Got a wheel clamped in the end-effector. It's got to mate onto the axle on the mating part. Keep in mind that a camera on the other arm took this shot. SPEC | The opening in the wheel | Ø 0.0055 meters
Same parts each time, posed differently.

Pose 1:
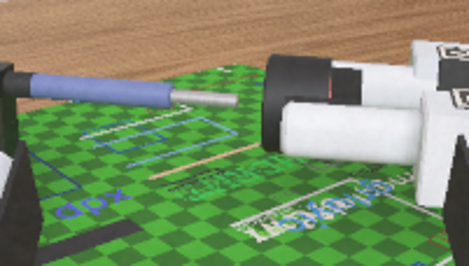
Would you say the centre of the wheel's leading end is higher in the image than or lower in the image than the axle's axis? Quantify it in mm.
higher, 0.4 mm

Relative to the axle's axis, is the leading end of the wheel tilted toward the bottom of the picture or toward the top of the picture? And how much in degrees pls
down, 0.8 deg
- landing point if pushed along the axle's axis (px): [237, 100]
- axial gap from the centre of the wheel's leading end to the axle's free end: 10.1 mm

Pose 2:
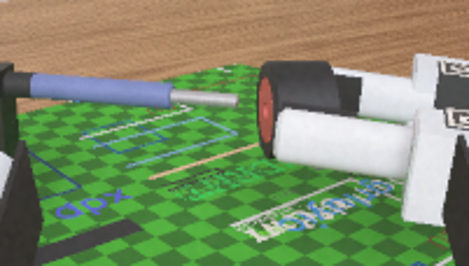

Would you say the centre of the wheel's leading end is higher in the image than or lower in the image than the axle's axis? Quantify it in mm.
lower, 2.1 mm

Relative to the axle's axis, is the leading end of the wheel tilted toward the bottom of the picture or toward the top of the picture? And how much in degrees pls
down, 6.3 deg
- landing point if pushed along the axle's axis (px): [237, 107]
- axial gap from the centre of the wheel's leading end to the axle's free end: 9.5 mm

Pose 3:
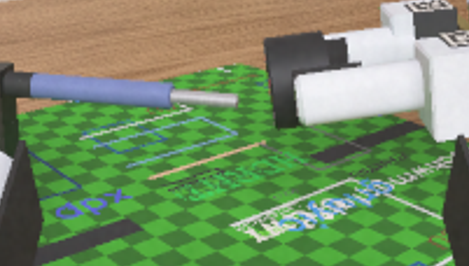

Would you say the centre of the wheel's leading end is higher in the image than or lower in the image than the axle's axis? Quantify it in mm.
higher, 6.7 mm

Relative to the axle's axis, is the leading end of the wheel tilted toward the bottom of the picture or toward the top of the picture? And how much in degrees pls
down, 12.7 deg
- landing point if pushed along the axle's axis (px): [247, 82]
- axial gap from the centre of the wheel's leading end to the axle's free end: 7.7 mm

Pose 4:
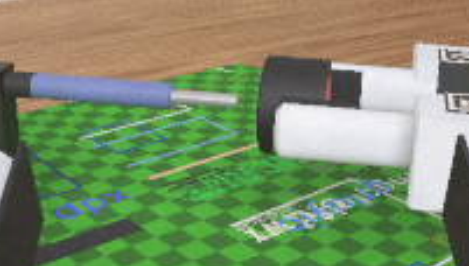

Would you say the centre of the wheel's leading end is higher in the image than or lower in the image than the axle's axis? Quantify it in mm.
0.0 mm

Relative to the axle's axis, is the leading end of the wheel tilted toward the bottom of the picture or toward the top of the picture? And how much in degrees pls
0.0 deg
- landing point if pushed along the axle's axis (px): [237, 101]
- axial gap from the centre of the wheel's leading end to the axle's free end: 9.2 mm

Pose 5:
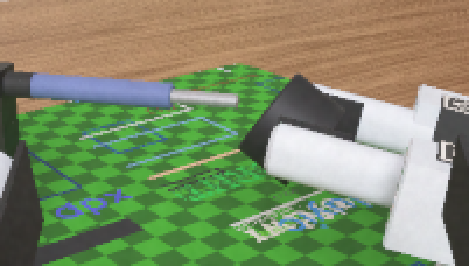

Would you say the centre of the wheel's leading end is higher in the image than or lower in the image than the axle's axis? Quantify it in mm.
lower, 1.9 mm

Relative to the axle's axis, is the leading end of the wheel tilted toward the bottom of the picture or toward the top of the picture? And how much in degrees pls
up, 33.9 deg
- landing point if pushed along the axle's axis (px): [238, 107]
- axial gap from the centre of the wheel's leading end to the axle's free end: 9.7 mm

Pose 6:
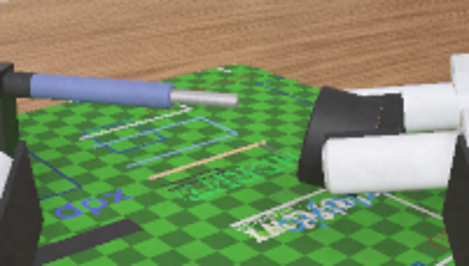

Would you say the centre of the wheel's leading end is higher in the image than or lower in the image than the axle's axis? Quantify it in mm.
lower, 8.3 mm

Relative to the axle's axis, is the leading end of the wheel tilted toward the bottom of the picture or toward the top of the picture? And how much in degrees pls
up, 10.4 deg
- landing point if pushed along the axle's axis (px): [234, 126]
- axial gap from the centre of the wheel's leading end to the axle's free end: 25.1 mm

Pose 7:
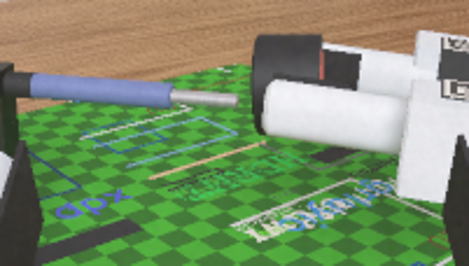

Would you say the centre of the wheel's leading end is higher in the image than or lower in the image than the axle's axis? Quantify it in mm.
higher, 6.2 mm

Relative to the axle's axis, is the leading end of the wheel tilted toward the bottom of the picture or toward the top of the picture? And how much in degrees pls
down, 4.4 deg
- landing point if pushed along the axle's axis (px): [234, 82]
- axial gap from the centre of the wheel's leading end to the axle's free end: 7.6 mm

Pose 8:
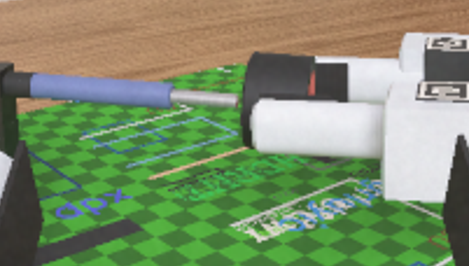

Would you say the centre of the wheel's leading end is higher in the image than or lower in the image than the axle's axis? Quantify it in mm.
higher, 0.9 mm

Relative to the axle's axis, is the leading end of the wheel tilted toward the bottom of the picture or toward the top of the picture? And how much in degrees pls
0.0 deg
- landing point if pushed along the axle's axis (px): [239, 99]
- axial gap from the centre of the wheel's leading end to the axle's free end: 3.6 mm
